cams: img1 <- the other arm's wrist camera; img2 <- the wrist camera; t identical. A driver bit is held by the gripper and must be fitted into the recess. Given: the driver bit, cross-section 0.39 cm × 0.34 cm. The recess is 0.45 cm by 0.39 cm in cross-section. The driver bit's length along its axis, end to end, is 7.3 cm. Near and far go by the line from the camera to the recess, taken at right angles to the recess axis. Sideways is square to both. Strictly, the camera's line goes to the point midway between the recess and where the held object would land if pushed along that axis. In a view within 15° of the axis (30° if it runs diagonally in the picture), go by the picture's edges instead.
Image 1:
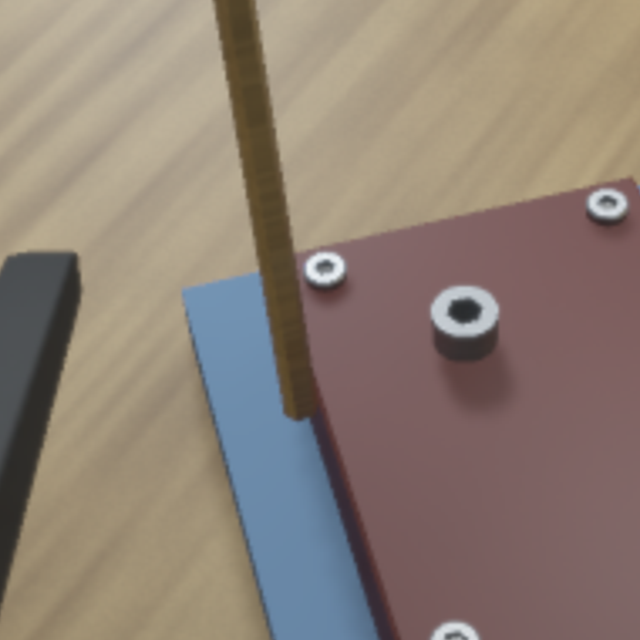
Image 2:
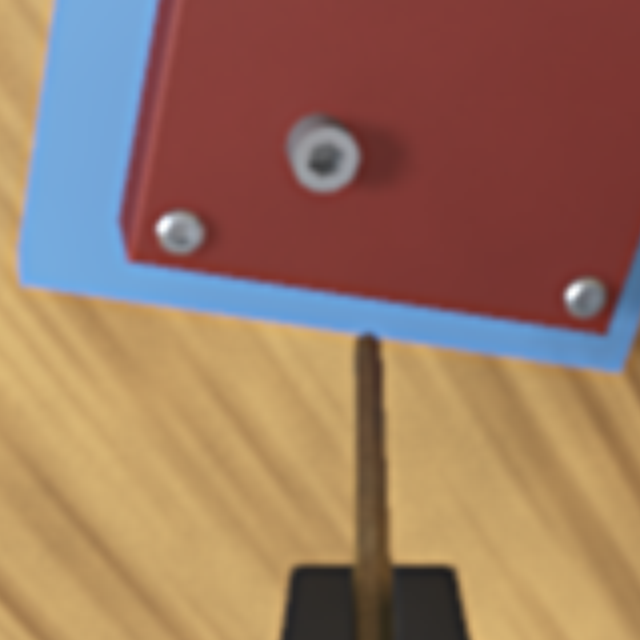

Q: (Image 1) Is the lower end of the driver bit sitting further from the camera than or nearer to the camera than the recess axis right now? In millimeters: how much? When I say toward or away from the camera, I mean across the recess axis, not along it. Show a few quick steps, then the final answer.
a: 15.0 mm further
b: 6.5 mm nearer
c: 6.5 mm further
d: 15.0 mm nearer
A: Image 1: leading end at (301, 411), recess at (464, 310)
Image 2: leading end at (367, 345), recess at (325, 159)
Let g be the gap along the axis, d the offset away from image 1's camera, and s the offset to the right in image 1
s ≈ -19.0 mm
In image 1 it looks -10.8 mm out along the axis: 0.66 g + 0.75 d + 0.05 s = -10.8
In image 2 it looks 22.4 mm out along the axis: 0.39 g - 0.73 d - 0.56 s = 22.4
Solving: g = 2.1 mm, d = -15.0 mm
Answer: d

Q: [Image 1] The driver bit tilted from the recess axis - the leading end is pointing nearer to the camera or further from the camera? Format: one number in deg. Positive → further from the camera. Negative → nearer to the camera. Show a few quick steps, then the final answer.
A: If it were straight, the driver bit would be seen about 39° from end-on
It's seen about 50° from end-on
Its rear end leans 50 - 39 = 11° further from the camera, so its leading end points nearer to the camera
Answer: -11

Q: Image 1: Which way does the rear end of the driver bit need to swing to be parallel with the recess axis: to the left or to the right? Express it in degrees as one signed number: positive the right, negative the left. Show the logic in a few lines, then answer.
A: Leading end at (301, 411)
30 mm back along its center line: (263, 181)
If it were straight, that would be at (277, 218)
The difference has a component of 14.2 px to the left
At about 10.26 px/mm, that's 14.2 / 10.26 = 1.4 mm
Its rear end leans asin(1.4 / 30) = 3° that way, so its leading end points to the right
Answer: +3

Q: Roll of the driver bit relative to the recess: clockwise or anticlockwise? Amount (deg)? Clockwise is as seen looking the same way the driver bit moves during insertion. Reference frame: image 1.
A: Hard to tell from this view: somewhere between 6° clockwise and 24° anticlockwise. I'd look again from closer, or from another side.
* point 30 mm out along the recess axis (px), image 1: (462, 117)
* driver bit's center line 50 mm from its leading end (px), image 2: (372, 551)
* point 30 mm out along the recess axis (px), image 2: (379, 263)
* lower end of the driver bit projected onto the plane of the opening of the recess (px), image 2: (364, 338)
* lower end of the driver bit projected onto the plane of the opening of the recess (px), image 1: (302, 423)

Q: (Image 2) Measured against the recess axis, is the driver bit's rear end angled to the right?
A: no
